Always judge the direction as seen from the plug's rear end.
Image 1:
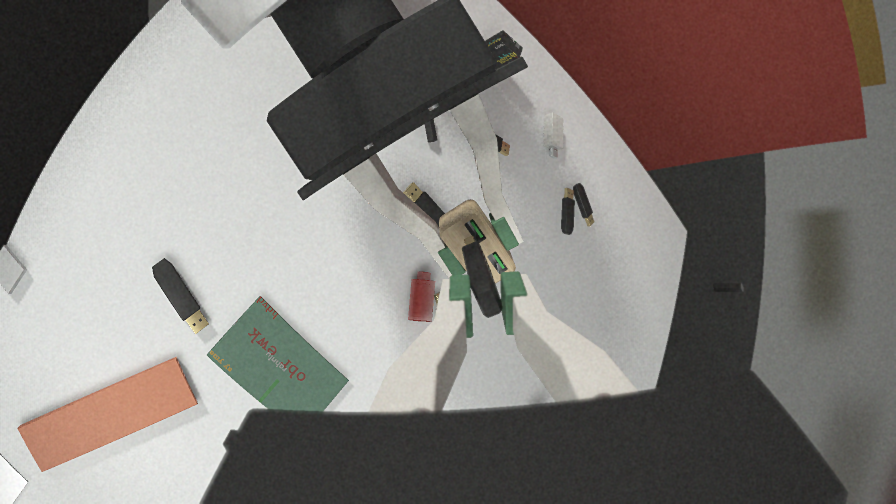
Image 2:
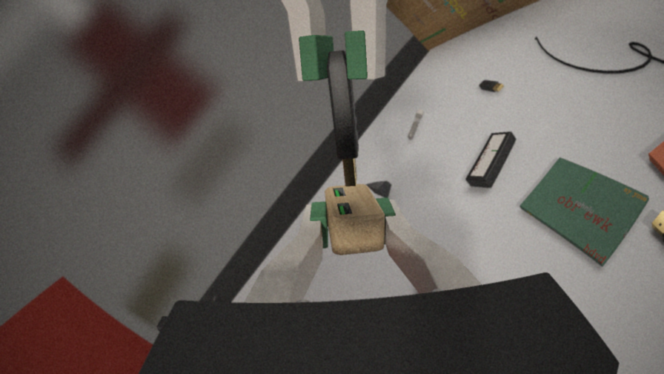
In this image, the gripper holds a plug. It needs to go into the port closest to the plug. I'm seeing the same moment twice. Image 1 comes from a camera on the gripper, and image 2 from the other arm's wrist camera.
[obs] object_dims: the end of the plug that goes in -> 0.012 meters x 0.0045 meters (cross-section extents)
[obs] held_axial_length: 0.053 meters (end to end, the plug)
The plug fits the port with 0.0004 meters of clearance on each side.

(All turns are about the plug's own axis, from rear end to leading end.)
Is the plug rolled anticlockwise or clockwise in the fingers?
anticlockwise

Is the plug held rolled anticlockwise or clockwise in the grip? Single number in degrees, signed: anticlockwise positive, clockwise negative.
19

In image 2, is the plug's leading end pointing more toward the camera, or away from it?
away
